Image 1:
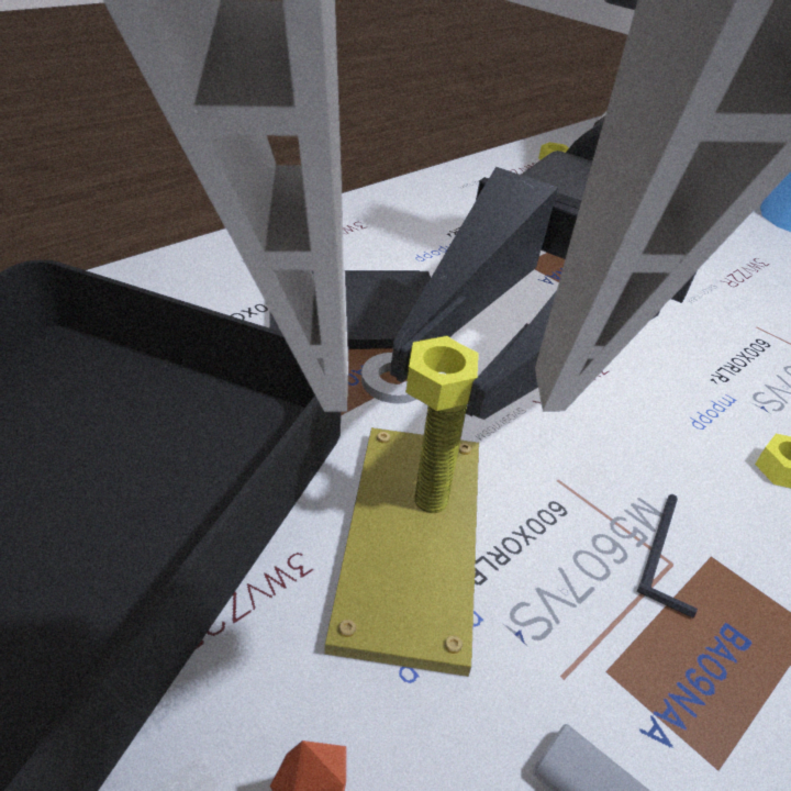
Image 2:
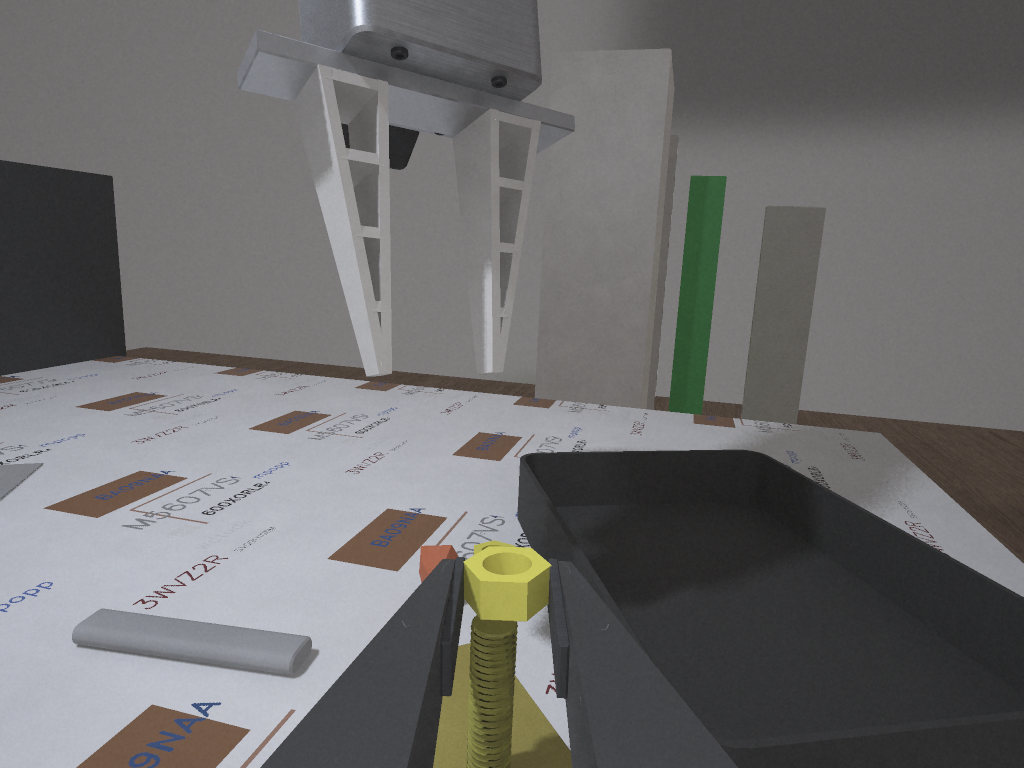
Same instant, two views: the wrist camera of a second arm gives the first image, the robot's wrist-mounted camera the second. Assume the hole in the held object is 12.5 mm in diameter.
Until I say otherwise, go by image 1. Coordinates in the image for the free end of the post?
[448, 400]
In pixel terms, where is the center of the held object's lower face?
[439, 386]
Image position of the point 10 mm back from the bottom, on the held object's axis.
[444, 360]
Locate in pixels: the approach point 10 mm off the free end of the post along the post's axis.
[452, 374]
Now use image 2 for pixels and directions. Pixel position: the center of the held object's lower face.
[507, 600]
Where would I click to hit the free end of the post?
[494, 622]
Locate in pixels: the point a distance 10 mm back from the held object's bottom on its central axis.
[507, 564]
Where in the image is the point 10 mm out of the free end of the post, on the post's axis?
[496, 585]
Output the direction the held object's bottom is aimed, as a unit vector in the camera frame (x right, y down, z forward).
[0.00, 0.98, 0.18]
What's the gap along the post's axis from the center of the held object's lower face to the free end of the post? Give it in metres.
0.0050 m
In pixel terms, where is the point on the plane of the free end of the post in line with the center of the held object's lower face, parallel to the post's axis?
[506, 618]
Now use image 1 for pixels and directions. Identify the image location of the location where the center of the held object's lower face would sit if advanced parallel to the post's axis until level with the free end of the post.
[437, 398]
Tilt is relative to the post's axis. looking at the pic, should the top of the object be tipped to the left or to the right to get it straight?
left
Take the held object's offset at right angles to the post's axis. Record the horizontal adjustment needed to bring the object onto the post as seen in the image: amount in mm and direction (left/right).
3.4 mm right
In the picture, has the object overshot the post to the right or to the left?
It has overshot to the left.
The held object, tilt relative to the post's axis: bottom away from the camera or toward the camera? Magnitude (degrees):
away, 2 deg
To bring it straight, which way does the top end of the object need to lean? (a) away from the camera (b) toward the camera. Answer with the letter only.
a
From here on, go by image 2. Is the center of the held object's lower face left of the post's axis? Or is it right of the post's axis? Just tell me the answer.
right
